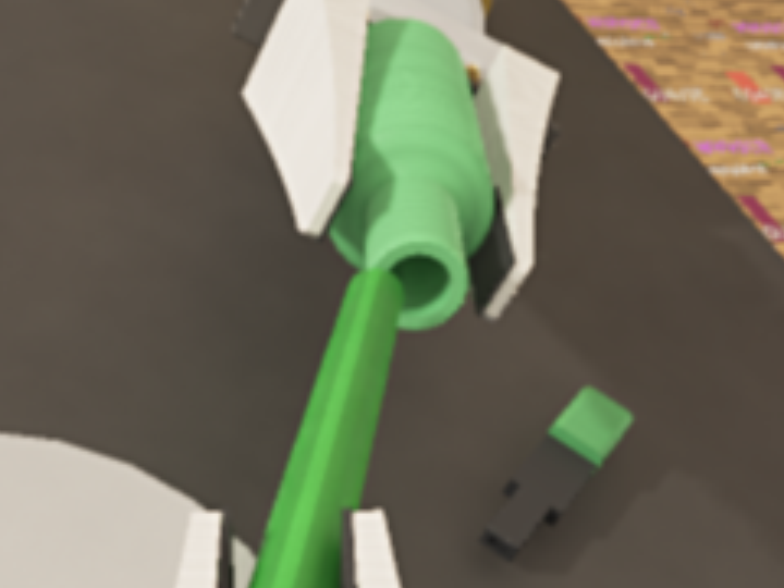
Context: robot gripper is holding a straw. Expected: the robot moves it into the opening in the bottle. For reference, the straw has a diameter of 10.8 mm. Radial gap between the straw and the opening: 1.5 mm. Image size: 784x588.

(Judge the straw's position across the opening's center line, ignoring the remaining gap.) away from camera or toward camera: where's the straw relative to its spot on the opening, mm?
toward camera, 2.3 mm

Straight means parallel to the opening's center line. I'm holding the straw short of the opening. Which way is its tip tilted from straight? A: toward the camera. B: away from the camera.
B

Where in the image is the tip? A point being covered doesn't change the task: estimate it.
[375, 295]

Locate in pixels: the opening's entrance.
[417, 285]

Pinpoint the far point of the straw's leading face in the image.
[377, 322]

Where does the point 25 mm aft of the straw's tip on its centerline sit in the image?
[362, 342]

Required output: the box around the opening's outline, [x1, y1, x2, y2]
[382, 253, 452, 316]

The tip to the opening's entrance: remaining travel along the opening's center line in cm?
0.69 cm

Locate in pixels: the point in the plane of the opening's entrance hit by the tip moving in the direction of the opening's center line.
[374, 279]

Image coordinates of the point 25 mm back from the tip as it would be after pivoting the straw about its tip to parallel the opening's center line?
[378, 361]
